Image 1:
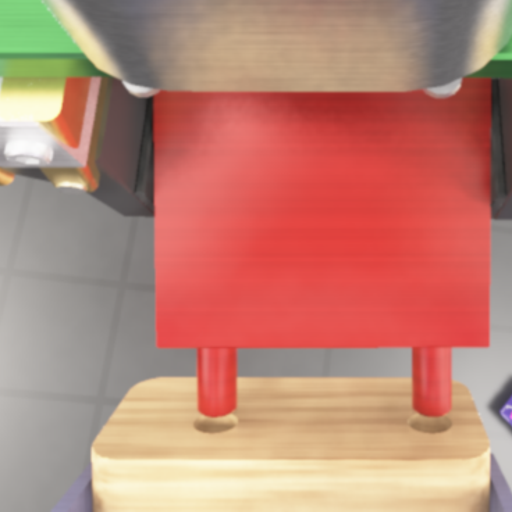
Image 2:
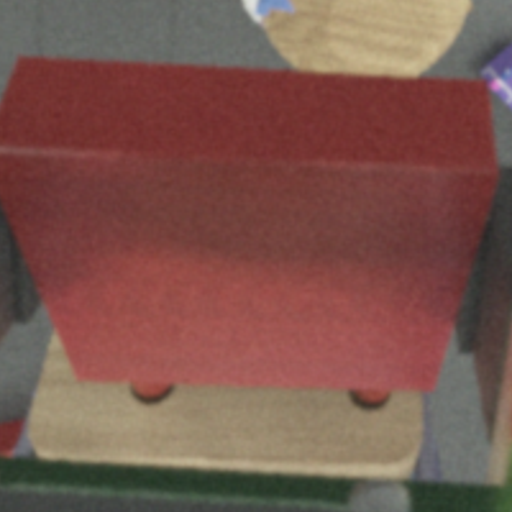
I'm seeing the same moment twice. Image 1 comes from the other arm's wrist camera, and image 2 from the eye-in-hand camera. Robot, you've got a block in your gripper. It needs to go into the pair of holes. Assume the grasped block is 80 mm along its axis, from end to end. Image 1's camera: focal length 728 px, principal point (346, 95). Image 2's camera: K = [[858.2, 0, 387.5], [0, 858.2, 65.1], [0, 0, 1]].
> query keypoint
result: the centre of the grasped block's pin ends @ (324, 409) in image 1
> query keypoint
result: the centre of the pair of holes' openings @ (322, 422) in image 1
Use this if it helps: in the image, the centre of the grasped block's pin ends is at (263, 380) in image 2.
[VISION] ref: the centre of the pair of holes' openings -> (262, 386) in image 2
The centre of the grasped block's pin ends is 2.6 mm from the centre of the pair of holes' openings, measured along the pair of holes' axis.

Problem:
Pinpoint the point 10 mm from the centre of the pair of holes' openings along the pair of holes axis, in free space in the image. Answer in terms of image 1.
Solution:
(322, 371)
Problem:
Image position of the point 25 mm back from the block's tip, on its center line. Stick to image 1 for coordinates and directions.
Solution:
(324, 282)
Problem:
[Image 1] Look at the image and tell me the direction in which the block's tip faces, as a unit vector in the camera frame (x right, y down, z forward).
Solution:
[0.00, 1.00, 0.04]
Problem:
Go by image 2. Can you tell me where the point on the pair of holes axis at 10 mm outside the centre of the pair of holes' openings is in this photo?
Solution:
(261, 363)
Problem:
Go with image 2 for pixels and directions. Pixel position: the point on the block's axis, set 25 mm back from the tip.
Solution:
(260, 318)
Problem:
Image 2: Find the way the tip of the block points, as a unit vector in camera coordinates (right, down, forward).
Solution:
[-0.08, 0.69, 0.72]
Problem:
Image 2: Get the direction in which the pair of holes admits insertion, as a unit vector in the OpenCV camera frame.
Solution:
[-0.09, 0.69, 0.71]
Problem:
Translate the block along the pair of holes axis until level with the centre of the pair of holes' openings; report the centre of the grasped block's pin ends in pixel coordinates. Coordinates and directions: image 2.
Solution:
(264, 385)
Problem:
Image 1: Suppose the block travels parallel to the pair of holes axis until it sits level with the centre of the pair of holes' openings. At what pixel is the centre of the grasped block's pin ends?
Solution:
(324, 422)
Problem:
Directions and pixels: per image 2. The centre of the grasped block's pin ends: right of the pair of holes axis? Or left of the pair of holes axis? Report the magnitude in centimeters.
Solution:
0.0 cm
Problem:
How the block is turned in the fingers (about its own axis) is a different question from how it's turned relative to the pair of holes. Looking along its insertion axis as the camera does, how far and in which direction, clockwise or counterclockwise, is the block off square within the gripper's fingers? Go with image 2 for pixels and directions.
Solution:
It's 2° counterclockwise off square in the fingers.
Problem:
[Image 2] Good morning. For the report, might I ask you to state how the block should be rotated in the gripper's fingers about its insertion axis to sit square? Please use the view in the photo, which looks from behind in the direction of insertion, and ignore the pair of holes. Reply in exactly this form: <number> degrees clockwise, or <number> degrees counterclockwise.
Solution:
2 degrees clockwise
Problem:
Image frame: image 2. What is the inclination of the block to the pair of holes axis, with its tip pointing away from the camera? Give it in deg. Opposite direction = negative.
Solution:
1
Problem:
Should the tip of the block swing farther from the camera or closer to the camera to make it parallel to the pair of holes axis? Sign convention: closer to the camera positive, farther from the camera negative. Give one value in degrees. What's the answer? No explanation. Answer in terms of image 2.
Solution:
1
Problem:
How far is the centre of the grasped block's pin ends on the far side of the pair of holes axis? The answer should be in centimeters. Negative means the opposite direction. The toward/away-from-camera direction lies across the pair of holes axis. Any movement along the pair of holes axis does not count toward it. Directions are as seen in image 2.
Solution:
0.0
